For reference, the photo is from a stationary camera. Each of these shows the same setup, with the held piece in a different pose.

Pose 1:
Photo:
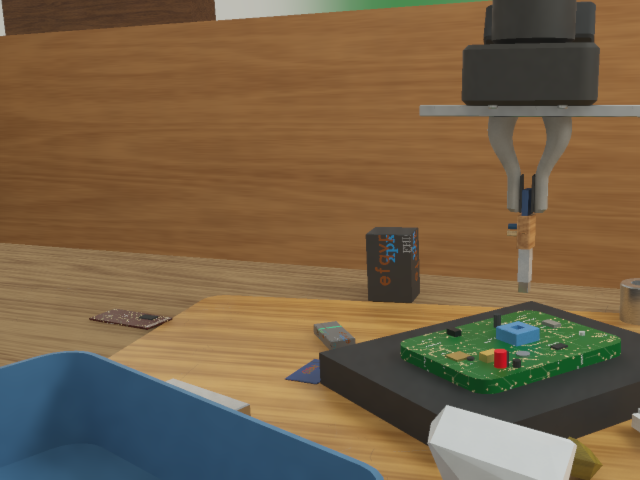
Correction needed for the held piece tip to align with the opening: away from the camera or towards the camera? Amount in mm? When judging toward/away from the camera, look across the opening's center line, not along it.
3 mm away
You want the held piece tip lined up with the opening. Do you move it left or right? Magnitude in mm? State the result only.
4 mm left
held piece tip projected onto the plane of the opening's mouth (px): [524, 329]
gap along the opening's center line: 21 mm

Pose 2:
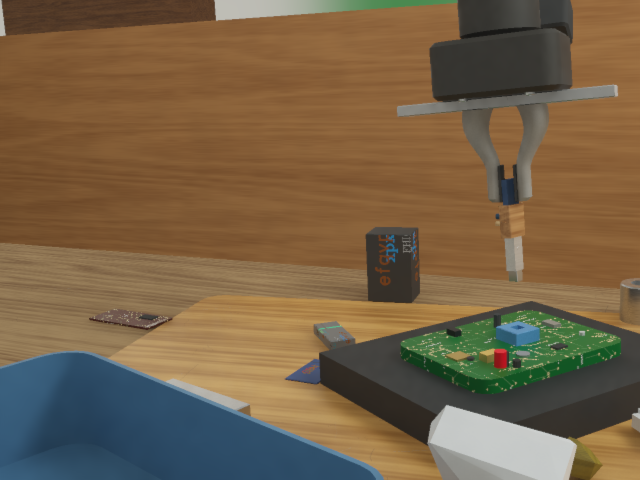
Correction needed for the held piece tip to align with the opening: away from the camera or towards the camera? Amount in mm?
1 mm towards
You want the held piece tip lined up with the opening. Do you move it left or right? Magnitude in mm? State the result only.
1 mm right
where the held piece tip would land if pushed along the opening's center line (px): [516, 326]
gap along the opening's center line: 26 mm

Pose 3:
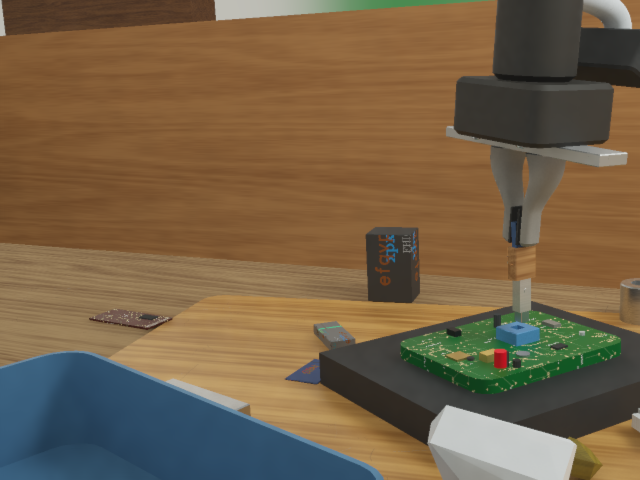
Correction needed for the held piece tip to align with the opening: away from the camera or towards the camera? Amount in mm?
3 mm away
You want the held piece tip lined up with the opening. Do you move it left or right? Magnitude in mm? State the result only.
2 mm left
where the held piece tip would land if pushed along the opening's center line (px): [521, 328]
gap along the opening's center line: 5 mm

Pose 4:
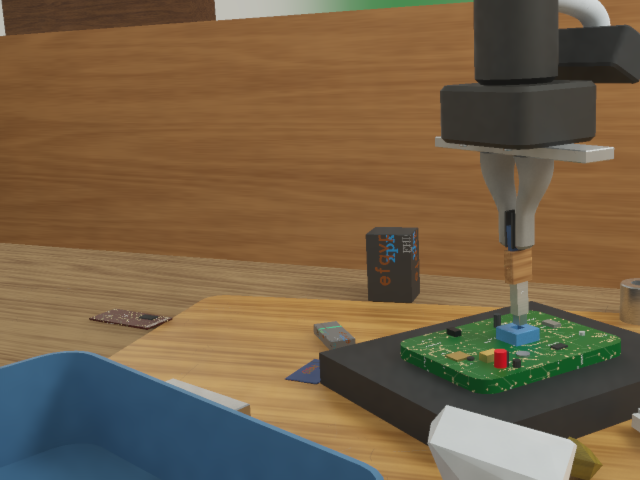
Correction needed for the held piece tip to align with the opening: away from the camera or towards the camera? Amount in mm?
3 mm away
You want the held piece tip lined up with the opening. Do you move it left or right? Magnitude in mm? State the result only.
1 mm left
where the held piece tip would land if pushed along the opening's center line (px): [520, 329]
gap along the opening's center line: 3 mm

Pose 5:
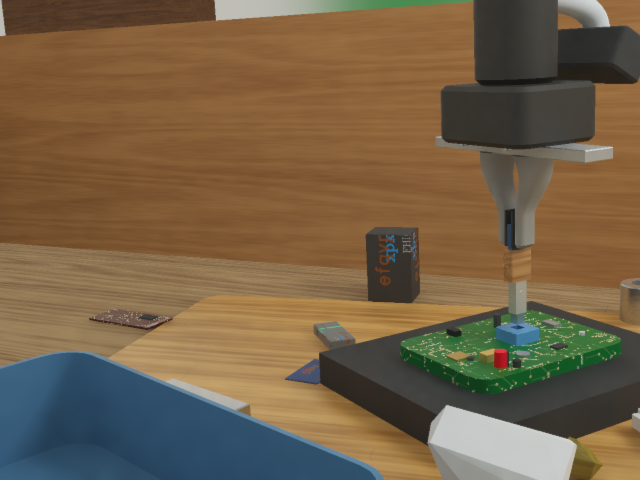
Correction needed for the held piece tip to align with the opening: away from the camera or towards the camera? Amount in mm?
0 mm
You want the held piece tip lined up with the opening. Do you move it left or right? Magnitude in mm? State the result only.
0 mm
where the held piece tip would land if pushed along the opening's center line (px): [517, 327]
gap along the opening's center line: 3 mm

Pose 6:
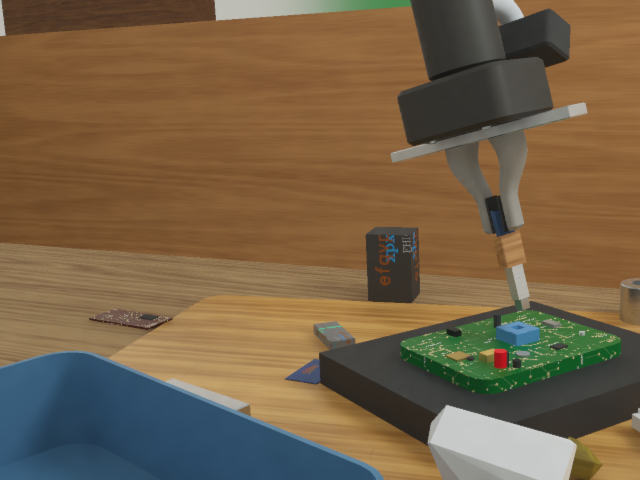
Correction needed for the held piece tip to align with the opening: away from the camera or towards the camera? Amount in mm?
3 mm away
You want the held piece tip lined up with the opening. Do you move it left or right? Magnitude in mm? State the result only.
3 mm left
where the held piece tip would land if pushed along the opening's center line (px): [523, 329]
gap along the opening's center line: 12 mm
